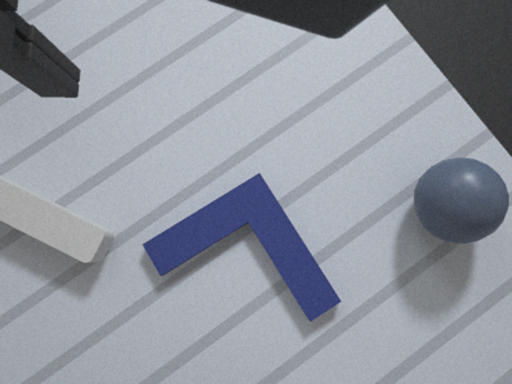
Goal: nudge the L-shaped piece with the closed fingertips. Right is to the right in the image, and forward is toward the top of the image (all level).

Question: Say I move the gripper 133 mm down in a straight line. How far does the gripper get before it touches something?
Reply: All the way
